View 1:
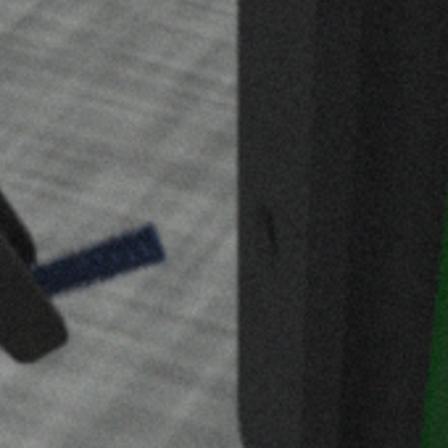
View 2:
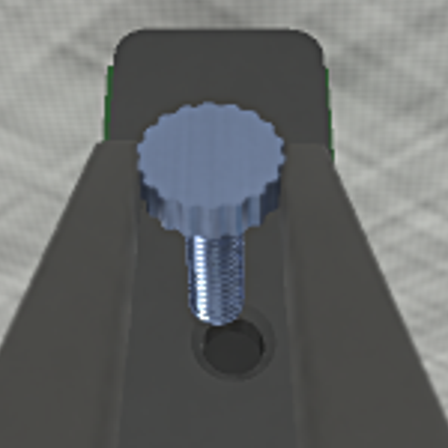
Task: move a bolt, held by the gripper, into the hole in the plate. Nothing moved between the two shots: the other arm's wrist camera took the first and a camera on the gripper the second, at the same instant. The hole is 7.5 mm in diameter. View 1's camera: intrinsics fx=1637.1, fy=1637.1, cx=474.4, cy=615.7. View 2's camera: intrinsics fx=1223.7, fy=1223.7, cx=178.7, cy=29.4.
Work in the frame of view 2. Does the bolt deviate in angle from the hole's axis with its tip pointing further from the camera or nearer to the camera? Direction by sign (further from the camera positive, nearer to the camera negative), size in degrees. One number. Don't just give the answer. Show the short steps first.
If it were straight, the bolt would be seen about 26° from end-on
It's seen about 38° from end-on
Its tail end leans 38 - 26 = 12° further from the camera, so its tip points nearer to the camera
Answer: -12
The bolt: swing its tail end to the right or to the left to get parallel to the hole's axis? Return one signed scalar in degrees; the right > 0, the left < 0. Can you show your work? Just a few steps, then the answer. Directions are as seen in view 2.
Tip at x=217, y=303
20 mm back along its center line: x=211, y=175
If it were straight, that would be at x=219, y=209
The difference has a component of 9.8 px to the left
At about 10.32 px/mm, that's 9.8 / 10.32 = 0.9 mm
Its tail end leans asin(0.9 / 20) = 3° that way, so its tip points to the right
Answer: 3
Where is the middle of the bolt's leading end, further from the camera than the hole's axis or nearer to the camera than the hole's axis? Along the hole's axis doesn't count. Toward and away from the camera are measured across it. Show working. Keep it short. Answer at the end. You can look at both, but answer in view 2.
View 2: tip at x=217, y=303, hole at x=233, y=340
View 1: tip at x=158, y=241, hole at x=266, y=234
Let g be the gap along the axis, d the offset away from view 2's camera, and s the offset to the right in view 2
s ≈ -2.0 mm
In view 2 it looks 3.8 mm out along the axis: 0.42 g + 0.91 d + 0.01 s = 3.8
In view 1 it looks 14.0 mm out along the axis: 0.97 g + 0.16 d + 0.2 s = 14.0
Solving: g = 15.3 mm, d = -2.9 mm
Answer: Nearer
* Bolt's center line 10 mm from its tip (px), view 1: x=86, y=267
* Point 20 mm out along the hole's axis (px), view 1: x=121, y=255
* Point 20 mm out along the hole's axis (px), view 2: x=237, y=260
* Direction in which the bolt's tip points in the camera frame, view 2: [0.05, 0.77, 0.63]
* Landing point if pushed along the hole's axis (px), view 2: x=215, y=362
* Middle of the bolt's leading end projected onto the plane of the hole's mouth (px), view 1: x=271, y=225
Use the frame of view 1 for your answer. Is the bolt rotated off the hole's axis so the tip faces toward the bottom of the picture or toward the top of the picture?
Up
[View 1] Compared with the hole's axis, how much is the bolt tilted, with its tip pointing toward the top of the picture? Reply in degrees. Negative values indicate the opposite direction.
11
